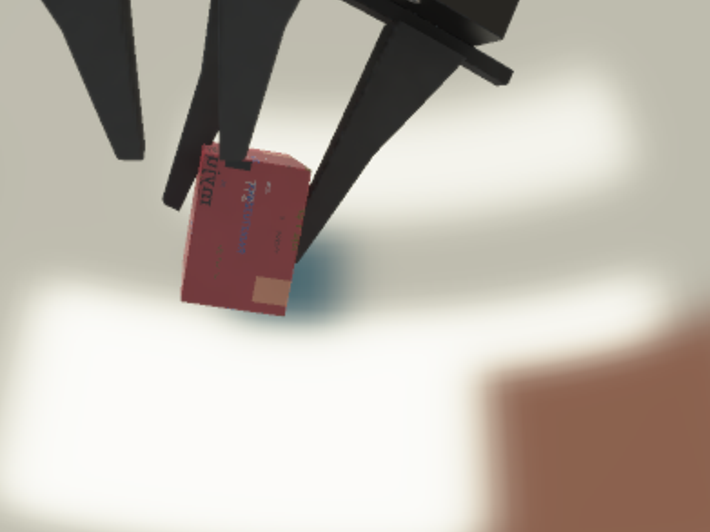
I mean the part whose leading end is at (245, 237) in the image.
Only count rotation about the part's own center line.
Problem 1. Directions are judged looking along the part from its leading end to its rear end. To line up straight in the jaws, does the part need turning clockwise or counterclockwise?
Clockwise
